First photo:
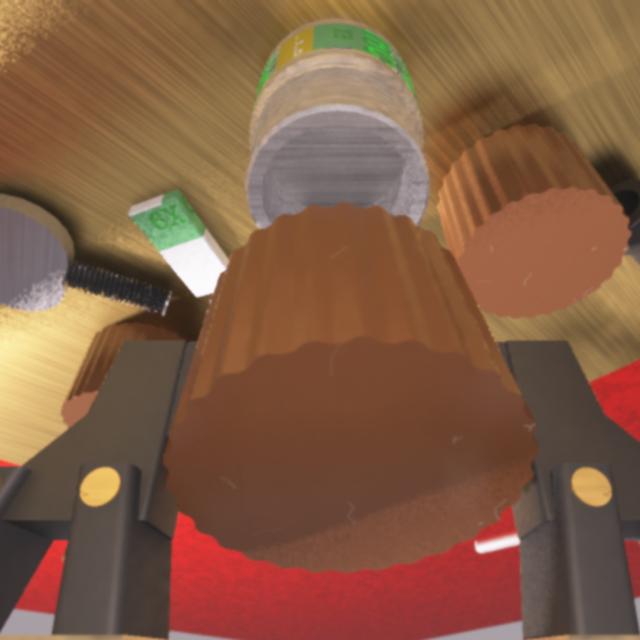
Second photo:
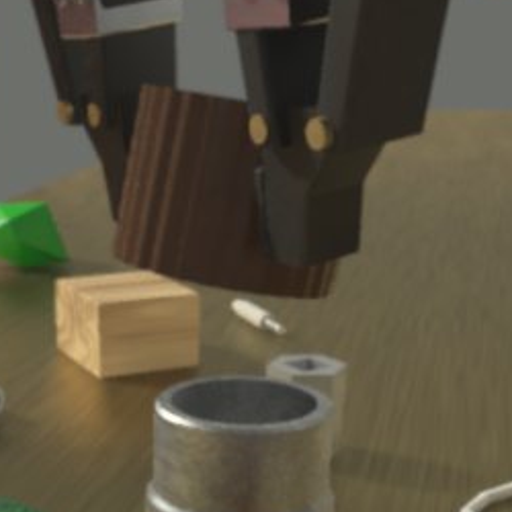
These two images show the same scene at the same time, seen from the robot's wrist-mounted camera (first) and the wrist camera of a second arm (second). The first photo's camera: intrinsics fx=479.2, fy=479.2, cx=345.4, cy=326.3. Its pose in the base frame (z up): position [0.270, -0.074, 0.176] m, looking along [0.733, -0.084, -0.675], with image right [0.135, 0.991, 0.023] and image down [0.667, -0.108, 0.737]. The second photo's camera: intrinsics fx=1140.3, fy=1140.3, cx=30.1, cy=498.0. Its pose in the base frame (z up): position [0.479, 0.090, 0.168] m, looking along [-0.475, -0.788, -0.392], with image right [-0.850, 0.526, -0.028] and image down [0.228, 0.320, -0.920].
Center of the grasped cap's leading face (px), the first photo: (341, 323)
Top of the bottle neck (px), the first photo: (337, 199)
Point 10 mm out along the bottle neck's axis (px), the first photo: (338, 229)
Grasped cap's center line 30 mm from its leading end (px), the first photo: (352, 468)
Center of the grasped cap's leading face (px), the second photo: (220, 272)
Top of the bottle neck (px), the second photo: (243, 400)
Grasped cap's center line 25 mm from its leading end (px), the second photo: (249, 141)
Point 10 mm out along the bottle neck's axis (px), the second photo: (245, 354)
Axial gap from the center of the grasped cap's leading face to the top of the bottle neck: 27.6 mm
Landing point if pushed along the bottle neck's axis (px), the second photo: (215, 405)
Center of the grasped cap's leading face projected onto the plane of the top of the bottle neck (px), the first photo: (339, 227)
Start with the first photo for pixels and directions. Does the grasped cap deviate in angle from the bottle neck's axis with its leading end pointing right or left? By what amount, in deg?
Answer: Left, 1.9 degrees
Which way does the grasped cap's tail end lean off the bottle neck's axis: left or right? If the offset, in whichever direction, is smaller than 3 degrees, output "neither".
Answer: neither
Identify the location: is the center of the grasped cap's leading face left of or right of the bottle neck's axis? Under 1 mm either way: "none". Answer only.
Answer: none
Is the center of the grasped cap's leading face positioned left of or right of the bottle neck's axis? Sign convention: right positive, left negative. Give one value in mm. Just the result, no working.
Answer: 0.1
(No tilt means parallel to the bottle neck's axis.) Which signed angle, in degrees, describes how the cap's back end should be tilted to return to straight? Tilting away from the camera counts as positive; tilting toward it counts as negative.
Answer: +10.8°
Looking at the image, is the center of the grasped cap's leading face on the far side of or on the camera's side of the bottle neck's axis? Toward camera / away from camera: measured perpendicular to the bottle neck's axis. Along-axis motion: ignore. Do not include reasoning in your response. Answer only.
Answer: Far side
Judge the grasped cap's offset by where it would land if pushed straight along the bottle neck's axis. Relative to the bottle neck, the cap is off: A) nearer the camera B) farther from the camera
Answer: B
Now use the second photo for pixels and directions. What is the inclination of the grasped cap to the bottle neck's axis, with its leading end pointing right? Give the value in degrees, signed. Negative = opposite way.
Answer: -10.0
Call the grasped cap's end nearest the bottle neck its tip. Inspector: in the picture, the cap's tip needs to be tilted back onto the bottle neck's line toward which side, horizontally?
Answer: Right
